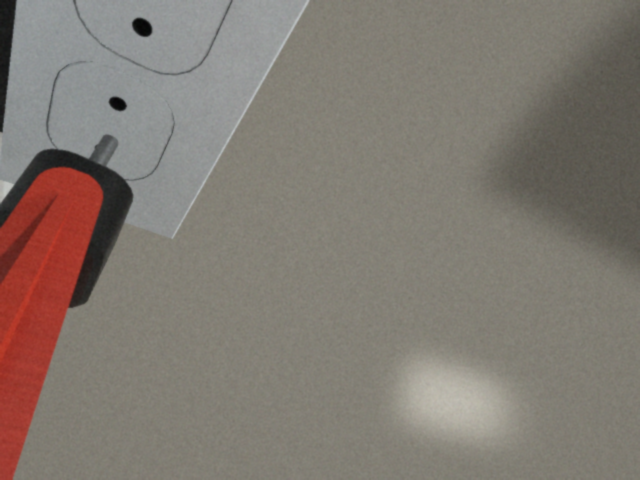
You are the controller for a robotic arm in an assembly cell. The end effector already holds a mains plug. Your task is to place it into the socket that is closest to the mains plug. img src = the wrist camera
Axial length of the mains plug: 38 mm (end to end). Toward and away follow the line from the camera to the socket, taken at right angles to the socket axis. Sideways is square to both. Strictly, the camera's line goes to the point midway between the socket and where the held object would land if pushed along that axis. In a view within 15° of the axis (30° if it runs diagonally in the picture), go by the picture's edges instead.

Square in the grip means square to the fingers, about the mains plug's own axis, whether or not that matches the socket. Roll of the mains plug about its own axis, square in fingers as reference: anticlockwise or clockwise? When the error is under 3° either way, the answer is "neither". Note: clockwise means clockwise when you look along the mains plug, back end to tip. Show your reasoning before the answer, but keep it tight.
Across its tip, its midline runs from x=97, y=158 to x=112, y=164
Square in the fingers, that would run from x=97, y=158 to x=112, y=164
So it's rolled about 0°
Answer: neither
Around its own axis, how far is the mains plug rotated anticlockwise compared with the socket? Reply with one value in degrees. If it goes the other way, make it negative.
1
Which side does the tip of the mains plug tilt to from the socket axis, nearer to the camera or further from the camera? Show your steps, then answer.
Tip at x=104, y=161
10 mm back along its center line: x=90, y=186
If it were straight, that would be at x=93, y=185
The difference has a component of 1.7 px further from the camera
At about 2.42 px/mm, that's 1.7 / 2.42 = 0.7 mm
Its back end leans asin(0.7 / 10) = 4° that way, so its tip points nearer to the camera
Answer: Nearer
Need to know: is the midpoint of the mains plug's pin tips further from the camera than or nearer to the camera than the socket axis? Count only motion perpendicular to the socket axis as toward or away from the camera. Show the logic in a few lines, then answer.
Tip at x=104, y=161, socket at x=110, y=128
Gap along the axis ≈ 10.0 mm
Pushed straight in, it lands at x=114, y=139
Its miss has a component of 8.3 px further from the camera
Scale that way ≈ 2.48 px/mm
Offset = 8.3 / 2.48 = 3.3 mm
Answer: Further
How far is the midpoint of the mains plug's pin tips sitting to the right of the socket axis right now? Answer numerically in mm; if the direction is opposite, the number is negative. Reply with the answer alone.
2.4
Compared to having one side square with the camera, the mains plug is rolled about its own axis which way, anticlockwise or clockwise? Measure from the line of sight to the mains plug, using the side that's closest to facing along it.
Anticlockwise
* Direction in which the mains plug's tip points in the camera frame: [0.10, -0.77, 0.63]
